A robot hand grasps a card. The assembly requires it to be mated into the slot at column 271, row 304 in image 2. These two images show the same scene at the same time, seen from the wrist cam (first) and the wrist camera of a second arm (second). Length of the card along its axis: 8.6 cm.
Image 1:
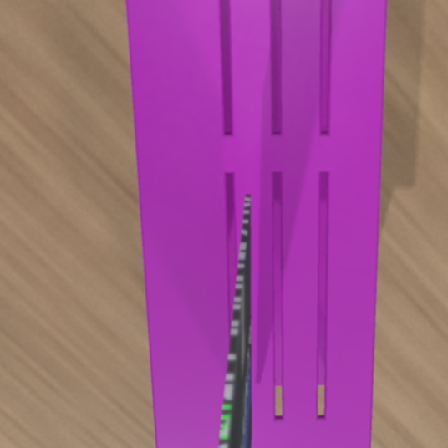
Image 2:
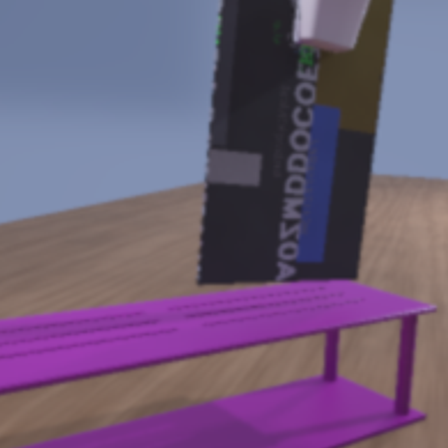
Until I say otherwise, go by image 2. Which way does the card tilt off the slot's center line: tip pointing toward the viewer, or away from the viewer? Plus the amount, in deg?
2° toward

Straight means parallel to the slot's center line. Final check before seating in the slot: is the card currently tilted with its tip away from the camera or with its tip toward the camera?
It is tilted with its tip 2° toward the camera.

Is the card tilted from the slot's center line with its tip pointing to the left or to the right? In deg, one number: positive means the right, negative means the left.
-4

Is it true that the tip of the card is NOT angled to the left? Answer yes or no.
no

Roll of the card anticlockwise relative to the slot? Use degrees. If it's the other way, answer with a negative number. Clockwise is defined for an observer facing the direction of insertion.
-1

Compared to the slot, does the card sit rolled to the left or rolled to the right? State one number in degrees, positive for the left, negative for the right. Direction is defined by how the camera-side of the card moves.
1

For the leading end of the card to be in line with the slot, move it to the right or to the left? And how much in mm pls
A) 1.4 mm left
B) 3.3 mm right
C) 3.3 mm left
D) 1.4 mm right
C

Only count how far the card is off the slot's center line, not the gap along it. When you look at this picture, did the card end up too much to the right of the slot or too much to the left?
right

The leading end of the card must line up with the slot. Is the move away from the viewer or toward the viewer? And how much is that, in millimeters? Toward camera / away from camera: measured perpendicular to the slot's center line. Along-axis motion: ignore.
4.3 mm away

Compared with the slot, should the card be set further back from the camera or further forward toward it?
Further back

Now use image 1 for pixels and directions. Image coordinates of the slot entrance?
(277, 303)

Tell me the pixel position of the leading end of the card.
(249, 323)

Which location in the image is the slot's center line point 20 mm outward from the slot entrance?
(278, 358)

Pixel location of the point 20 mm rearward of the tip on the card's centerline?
(243, 389)

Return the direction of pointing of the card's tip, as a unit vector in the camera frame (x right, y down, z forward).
[-0.02, -0.44, 0.90]

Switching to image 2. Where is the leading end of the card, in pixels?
(284, 282)

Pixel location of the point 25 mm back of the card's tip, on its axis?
(294, 191)

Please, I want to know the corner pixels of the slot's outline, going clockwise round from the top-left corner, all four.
(187, 315), (339, 293), (342, 294), (190, 316)

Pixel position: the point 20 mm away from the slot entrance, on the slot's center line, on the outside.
(273, 234)

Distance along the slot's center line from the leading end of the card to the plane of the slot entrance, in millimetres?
7.4 mm

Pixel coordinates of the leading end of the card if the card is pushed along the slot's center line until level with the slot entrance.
(283, 308)

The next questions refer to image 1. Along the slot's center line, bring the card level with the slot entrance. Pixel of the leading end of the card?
(250, 304)
